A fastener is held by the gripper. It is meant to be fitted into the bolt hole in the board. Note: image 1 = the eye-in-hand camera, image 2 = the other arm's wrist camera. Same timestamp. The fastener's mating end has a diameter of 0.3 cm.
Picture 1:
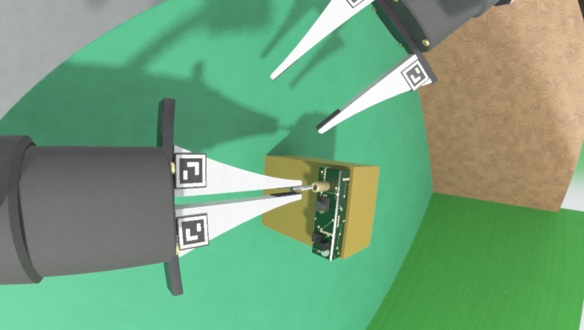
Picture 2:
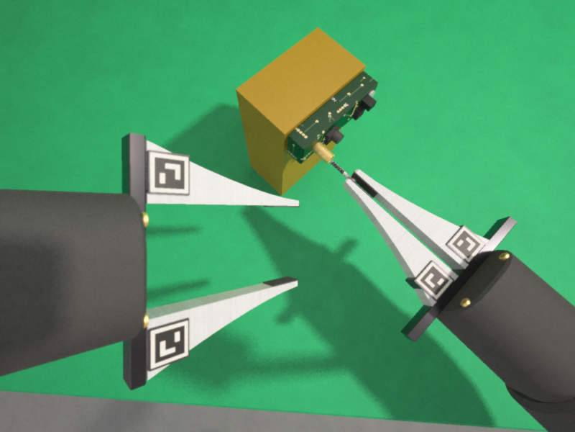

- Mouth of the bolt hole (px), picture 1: x=314, y=187
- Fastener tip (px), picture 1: x=311, y=187
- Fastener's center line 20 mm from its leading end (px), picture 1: x=291, y=189
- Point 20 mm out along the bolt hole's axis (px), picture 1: x=295, y=189
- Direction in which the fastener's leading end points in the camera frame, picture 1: [0.72, -0.01, 0.70]
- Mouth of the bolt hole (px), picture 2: x=330, y=159
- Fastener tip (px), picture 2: x=331, y=162
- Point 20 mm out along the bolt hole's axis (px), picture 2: x=353, y=179
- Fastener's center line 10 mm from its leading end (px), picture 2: x=342, y=172
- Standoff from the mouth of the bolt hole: 1.4 mm
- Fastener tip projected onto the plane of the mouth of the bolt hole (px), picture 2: x=330, y=160
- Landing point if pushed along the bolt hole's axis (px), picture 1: x=312, y=186
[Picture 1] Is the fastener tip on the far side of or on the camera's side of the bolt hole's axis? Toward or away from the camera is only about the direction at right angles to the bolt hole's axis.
Far side
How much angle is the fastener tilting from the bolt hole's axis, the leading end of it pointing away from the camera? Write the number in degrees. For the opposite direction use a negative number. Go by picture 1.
0.0
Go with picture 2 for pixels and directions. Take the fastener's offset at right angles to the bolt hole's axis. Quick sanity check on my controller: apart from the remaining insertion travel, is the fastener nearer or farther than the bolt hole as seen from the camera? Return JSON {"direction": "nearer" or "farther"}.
{"direction": "farther"}
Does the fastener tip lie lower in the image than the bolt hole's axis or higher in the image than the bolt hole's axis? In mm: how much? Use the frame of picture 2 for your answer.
Lower, 0.8 mm
